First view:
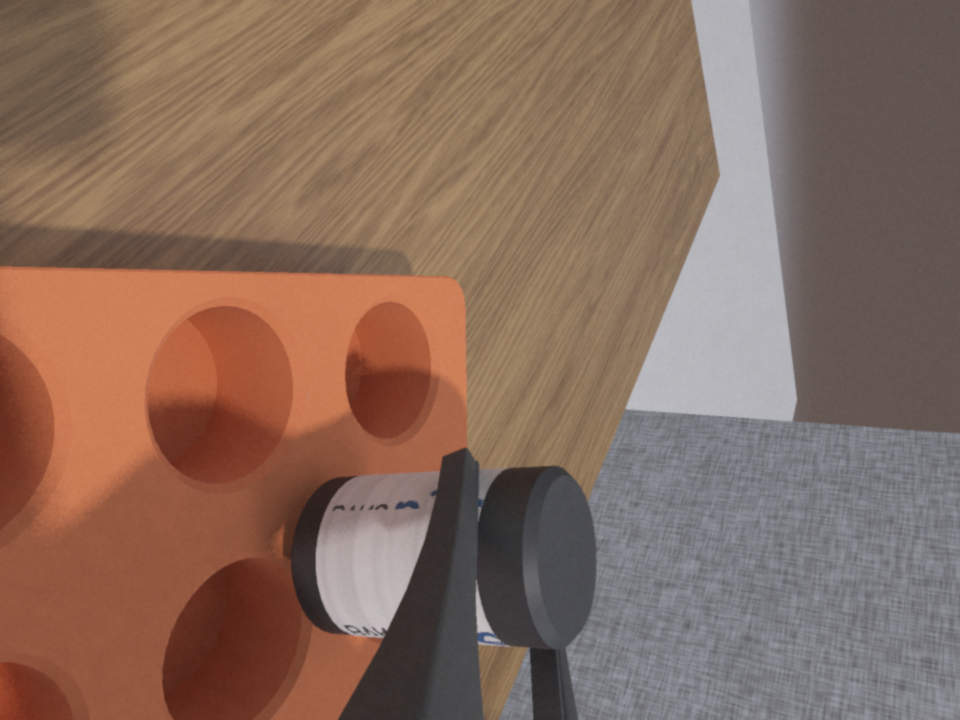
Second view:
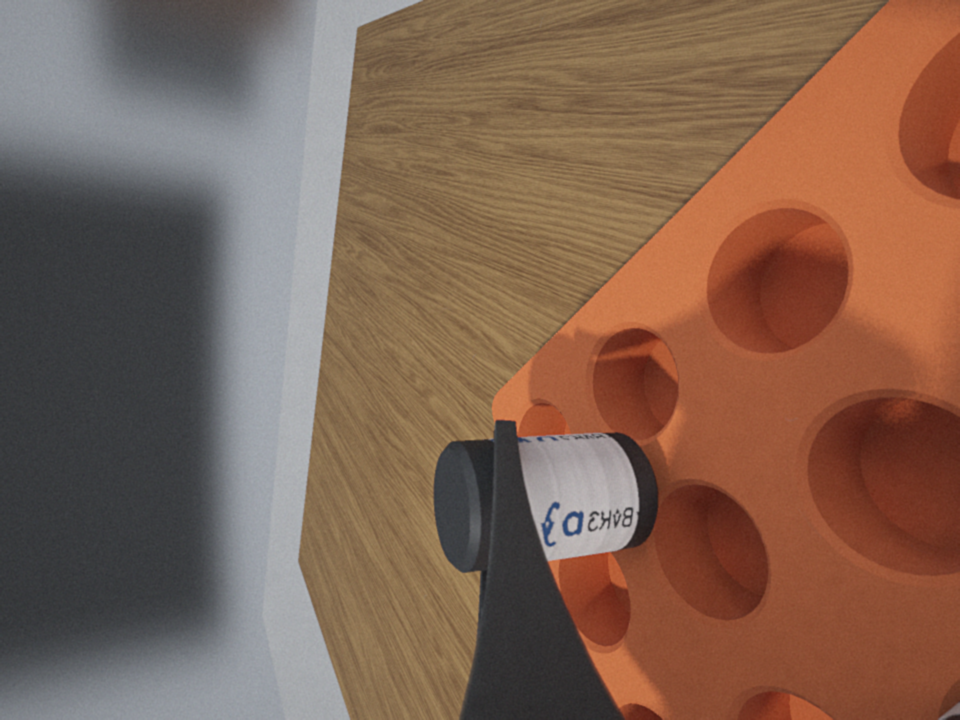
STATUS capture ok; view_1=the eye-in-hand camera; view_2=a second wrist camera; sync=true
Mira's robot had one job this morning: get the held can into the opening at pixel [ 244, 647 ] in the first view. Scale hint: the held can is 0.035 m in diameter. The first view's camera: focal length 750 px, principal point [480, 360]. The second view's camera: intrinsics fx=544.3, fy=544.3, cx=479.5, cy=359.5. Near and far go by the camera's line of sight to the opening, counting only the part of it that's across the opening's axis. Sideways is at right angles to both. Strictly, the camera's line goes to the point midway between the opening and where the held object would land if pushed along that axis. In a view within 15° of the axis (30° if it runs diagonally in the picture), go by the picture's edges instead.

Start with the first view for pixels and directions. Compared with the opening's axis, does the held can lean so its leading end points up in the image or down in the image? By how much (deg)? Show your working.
Leading end at [337, 553]
50 mm back along its center line: [534, 554]
If it were straight, that would be at [527, 596]
The difference has a component of 42.8 px up in the image
At about 5.18 px/mm, that's 42.8 / 5.18 = 8.3 mm
Its rear end leans asin(8.3 / 50) = 10° that way, so its leading end points down in the image
Answer: Down, 10°
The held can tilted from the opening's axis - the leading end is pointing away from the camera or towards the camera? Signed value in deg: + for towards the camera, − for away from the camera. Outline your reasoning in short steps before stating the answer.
If it were straight, the held can would be seen about 50° from end-on
It's seen about 51° from end-on
Its rear end leans 51 - 50 = 1° away from the camera, so its leading end points towards the camera
Answer: 1
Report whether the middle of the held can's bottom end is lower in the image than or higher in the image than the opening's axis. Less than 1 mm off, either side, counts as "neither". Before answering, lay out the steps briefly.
Leading end at [337, 553], opening at [244, 647]
Gap along the axis ≈ 4.6 mm
Pushed straight in, it lands at [322, 549]
Its miss has a component of 114.7 px up in the image
Scale that way ≈ 4.81 px/mm
Offset = 114.7 / 4.81 = 23.8 mm
Answer: Higher
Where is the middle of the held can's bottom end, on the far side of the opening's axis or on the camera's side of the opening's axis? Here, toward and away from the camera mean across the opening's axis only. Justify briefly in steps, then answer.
The first view: leading end at [337, 553], opening at [244, 647]
The second view: leading end at [625, 488], opening at [701, 551]
Let g be the gap along the axis, d the offset away from the first view's camera, and s the offset downward in the first view
s ≈ -23.8 mm
In the first view it looks 11.2 mm out along the axis: 0.71 g + 0.7 d + 0.07 s = 11.2
In the second view it looks 14.3 mm out along the axis: 0.64 g - 0.36 d - 0.68 s = 14.3
Solving: g = 4.7 mm, d = 13.6 mm
Answer: Far side
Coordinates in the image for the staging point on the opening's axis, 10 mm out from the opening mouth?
[278, 659]
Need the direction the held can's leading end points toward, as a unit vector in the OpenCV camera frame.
[-0.88, 0.11, 0.46]
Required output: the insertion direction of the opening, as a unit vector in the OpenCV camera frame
[-0.85, -0.04, 0.53]
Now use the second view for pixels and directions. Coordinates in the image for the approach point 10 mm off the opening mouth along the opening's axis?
[677, 558]
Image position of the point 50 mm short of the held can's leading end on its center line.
[475, 503]
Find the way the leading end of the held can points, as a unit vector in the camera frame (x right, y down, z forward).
[0.93, 0.00, 0.37]
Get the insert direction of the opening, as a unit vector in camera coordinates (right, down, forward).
[0.85, 0.01, 0.52]
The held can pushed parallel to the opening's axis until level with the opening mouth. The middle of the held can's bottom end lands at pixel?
[635, 486]
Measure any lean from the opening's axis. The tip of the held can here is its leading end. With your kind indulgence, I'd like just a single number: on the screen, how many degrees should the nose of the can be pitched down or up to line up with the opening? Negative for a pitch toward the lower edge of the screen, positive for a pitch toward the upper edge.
+4°
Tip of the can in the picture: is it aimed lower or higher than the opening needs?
lower
